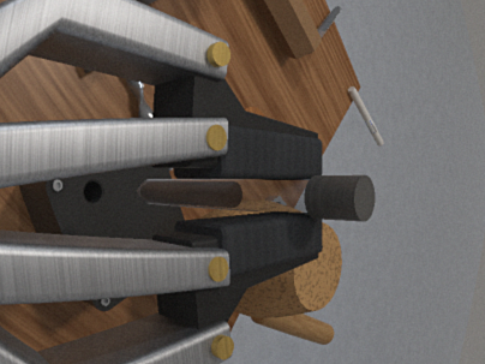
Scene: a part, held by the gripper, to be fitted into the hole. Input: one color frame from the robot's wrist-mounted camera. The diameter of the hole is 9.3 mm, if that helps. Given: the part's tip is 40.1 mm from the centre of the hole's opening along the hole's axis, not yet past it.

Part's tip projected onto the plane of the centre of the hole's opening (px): (93, 189)
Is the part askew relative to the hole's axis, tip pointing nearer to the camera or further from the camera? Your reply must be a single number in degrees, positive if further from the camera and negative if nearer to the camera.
0.0
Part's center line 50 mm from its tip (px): (233, 194)
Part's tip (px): (139, 191)
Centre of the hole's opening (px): (93, 192)
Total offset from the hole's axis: 1.3 mm
